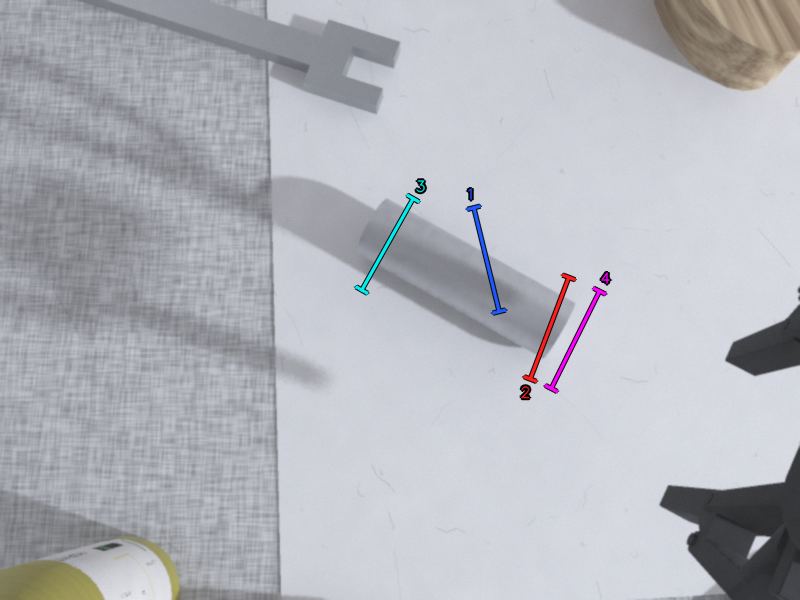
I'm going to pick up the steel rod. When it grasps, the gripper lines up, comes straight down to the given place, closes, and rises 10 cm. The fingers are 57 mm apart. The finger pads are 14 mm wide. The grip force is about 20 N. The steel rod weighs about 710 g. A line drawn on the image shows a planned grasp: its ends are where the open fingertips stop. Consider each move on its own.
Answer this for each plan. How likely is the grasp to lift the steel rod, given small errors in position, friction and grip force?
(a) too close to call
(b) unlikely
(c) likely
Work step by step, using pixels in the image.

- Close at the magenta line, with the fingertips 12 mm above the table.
Open fingertips: [551, 388] and [599, 291]
Way in: clear.
Between the pads: nothing. They close 2 mm to the side of it.
Answer: b

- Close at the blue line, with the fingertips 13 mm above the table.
Open fingertips: [473, 207] and [499, 311]
Way in: a finger hits the steel rod at [517, 301].
Answer: b
